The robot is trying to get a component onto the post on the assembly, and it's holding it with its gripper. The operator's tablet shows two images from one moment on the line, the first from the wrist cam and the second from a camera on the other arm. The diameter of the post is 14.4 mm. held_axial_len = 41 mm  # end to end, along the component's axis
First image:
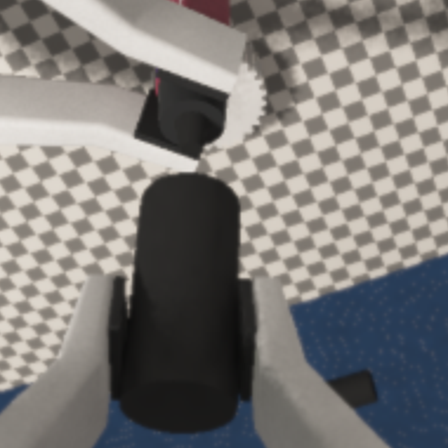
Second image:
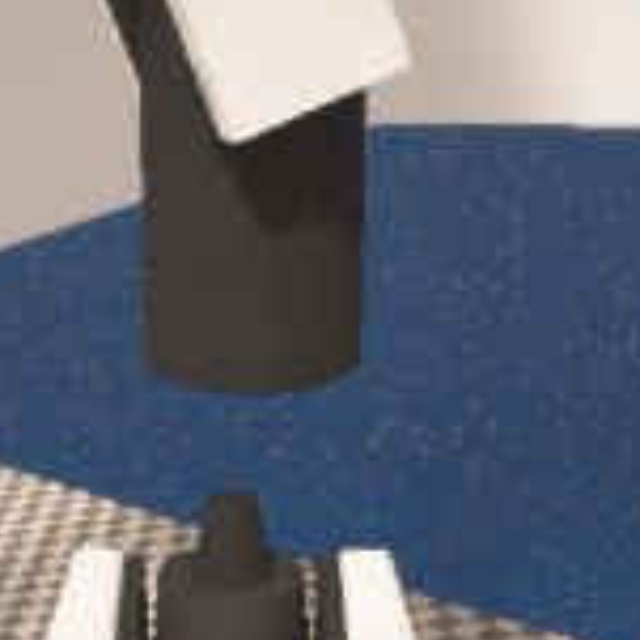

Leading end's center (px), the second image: (252, 360)
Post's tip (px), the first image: (191, 150)
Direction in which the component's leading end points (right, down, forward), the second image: [0.00, 0.96, 0.29]
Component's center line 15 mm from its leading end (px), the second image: (252, 182)
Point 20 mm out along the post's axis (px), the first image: (189, 233)
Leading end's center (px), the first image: (190, 204)
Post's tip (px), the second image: (231, 498)
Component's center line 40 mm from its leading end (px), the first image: (178, 401)
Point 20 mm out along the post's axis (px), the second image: (232, 268)
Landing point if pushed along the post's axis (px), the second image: (251, 496)

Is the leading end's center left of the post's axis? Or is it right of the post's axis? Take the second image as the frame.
Right

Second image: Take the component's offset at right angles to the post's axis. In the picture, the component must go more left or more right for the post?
More left
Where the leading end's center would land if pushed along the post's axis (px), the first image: (191, 156)
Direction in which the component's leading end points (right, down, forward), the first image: [0.07, -0.72, 0.69]

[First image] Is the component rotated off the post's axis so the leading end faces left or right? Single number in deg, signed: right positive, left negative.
+1
